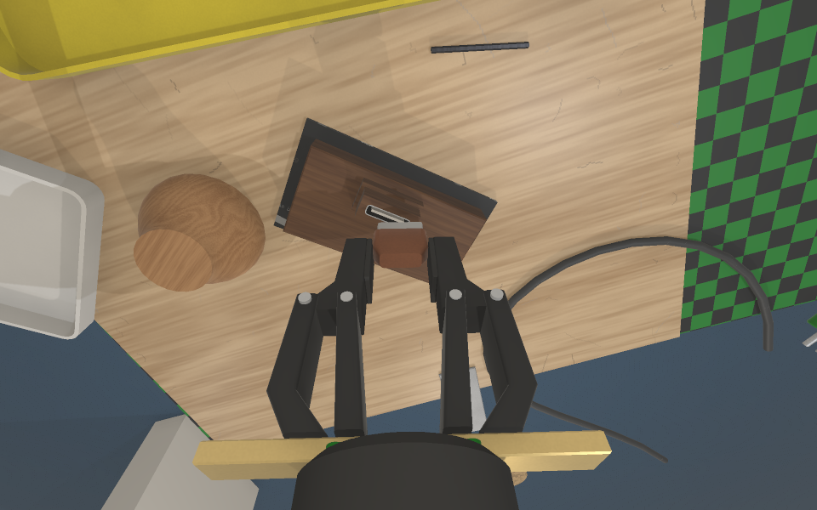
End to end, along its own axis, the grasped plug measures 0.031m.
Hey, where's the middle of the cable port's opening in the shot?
[387, 217]

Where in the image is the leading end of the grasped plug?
[400, 225]

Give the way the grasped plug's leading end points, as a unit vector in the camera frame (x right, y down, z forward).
[-0.02, -0.54, 0.84]

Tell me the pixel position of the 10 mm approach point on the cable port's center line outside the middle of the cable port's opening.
[387, 225]

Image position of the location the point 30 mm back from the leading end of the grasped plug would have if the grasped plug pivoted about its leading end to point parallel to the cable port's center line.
[402, 255]

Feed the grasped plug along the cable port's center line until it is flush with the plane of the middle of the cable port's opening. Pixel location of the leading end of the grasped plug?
[399, 223]

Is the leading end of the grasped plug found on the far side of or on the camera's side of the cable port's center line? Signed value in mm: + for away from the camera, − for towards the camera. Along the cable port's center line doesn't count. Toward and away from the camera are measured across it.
3.5

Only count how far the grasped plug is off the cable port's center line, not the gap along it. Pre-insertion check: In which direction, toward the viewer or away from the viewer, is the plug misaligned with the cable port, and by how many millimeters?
Away from the viewer, 3.5 mm

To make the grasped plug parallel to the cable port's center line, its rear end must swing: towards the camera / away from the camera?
Towards

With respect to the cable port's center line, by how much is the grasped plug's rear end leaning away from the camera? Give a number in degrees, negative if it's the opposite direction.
4

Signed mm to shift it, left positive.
6.0 mm

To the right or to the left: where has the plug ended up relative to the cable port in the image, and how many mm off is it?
To the right, 6.0 mm

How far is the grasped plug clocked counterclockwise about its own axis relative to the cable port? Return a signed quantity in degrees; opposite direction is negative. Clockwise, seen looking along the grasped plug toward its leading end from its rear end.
25

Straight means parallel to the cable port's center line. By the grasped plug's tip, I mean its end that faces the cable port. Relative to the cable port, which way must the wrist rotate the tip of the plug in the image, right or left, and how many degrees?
Left, 2 degrees

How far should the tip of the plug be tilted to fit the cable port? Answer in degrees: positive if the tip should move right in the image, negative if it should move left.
-2°
